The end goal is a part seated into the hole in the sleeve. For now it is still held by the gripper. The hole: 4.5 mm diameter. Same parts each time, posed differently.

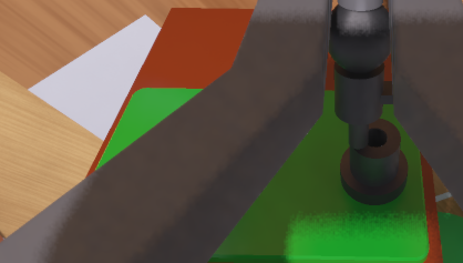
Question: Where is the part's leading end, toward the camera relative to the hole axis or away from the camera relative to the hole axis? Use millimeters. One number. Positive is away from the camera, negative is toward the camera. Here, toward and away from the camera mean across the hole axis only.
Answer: -2
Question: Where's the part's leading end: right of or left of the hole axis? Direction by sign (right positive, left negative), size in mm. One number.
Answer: -3

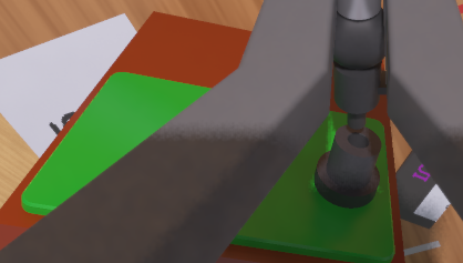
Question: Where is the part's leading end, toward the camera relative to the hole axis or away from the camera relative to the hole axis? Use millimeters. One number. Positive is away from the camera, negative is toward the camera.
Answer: 0
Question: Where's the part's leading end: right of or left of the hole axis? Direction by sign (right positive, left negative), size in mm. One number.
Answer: -1

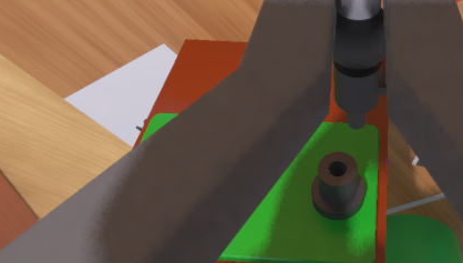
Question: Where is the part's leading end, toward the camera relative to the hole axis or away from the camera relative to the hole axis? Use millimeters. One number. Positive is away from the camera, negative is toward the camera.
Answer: -8
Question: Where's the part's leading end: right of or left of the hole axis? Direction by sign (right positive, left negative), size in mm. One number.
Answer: 4

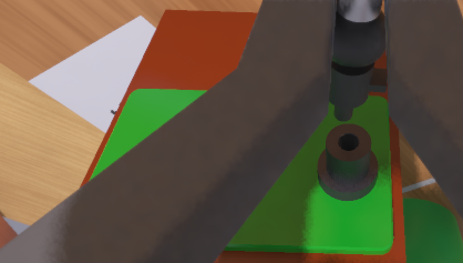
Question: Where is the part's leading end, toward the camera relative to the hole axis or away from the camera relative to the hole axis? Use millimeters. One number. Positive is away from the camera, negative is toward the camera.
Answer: 0
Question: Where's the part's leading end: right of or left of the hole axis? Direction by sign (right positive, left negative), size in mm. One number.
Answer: -1

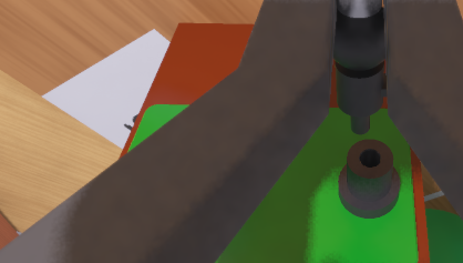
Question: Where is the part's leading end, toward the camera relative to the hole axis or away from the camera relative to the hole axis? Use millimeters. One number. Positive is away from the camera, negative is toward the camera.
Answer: 0
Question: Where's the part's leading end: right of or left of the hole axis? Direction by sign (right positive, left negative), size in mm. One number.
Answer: -2
